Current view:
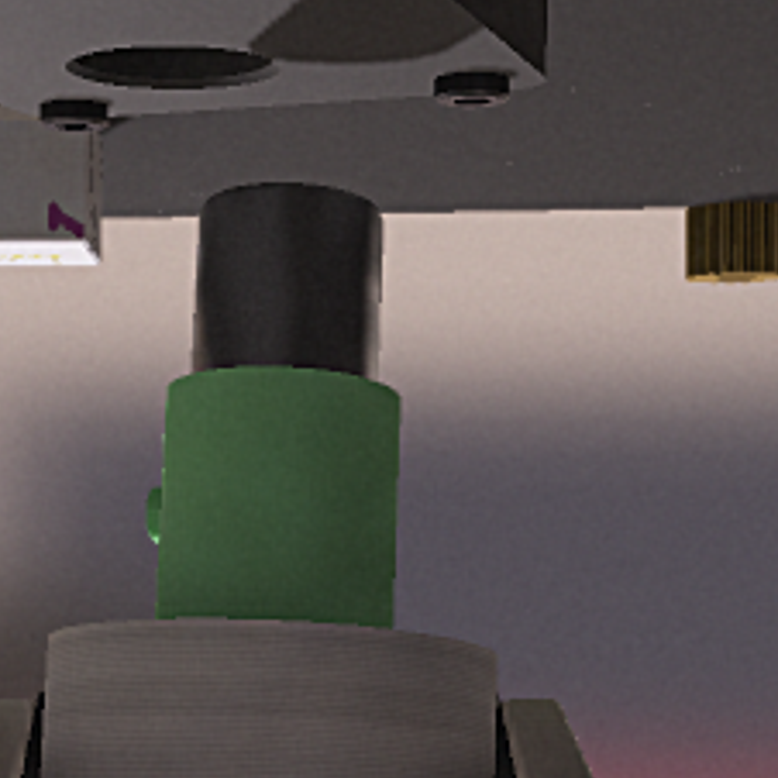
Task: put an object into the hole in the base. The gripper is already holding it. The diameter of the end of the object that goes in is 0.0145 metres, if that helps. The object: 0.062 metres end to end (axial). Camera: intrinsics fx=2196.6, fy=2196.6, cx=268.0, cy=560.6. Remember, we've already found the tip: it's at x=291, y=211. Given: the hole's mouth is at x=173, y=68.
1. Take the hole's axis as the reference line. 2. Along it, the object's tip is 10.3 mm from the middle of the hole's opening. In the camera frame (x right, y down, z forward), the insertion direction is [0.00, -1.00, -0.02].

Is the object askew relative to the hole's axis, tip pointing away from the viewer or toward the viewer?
away

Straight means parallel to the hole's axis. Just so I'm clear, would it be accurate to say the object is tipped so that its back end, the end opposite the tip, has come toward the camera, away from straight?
Yes

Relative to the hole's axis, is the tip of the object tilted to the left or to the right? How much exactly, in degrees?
3 degrees right

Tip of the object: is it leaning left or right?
Right.

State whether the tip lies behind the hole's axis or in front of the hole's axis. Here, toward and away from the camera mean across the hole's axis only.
behind

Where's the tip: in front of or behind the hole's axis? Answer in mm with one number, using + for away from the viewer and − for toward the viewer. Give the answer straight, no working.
+4.3
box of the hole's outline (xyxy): [74, 47, 272, 87]
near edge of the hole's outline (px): x=170, y=47
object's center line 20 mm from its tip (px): x=280, y=461
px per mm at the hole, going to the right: 13.1
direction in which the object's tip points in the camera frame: [0.04, -0.99, 0.16]
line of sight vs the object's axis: 72 degrees
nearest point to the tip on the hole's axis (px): x=173, y=203
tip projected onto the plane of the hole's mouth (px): x=291, y=80
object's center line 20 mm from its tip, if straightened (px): x=291, y=467
